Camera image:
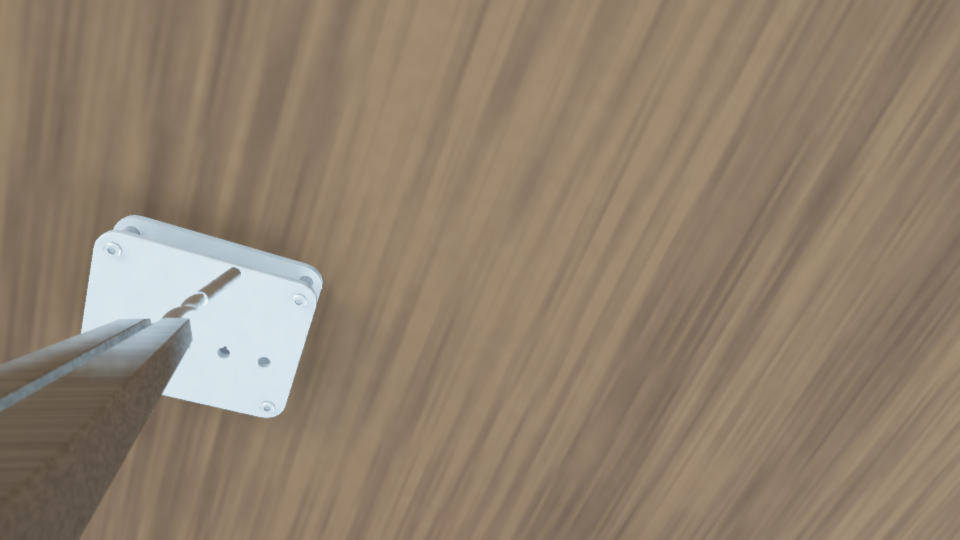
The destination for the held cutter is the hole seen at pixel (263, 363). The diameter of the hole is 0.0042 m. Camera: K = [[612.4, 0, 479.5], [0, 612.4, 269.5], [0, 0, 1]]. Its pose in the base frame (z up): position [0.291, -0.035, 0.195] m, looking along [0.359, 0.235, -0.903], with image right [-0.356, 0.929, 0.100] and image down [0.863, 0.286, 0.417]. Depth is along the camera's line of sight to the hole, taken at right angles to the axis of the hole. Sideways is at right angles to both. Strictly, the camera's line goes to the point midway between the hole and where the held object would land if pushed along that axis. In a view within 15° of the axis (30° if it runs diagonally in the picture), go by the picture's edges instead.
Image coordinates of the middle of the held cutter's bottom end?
[234, 273]
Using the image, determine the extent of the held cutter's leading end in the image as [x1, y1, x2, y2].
[228, 266, 241, 279]
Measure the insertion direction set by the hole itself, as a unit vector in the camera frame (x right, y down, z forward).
[-0.10, -0.42, 0.90]
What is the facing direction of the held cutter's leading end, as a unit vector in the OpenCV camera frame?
[-0.01, -0.27, 0.96]
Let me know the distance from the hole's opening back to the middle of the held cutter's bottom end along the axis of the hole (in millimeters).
15 mm
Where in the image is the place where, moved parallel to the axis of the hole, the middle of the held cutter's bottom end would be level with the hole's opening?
[247, 252]
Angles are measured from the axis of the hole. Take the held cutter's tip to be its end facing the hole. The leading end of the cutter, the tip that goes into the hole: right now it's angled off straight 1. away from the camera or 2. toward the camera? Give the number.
1
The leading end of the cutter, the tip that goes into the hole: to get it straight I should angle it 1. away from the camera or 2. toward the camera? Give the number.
2
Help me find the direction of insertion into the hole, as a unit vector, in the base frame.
[0.00, 0.00, -1.00]
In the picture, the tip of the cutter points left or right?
right
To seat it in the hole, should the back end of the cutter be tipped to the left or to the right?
right
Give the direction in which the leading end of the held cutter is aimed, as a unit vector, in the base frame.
[0.11, 0.14, -0.98]
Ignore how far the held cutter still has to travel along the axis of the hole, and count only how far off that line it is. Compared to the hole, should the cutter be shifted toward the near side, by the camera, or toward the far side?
Toward the far side, 35 mm.
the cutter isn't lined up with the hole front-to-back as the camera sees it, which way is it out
forward, toward the camera
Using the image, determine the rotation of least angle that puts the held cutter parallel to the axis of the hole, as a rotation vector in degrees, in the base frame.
[-8, 7, 0]
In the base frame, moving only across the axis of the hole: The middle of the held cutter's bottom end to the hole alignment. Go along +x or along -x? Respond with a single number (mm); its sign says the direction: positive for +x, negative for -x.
38
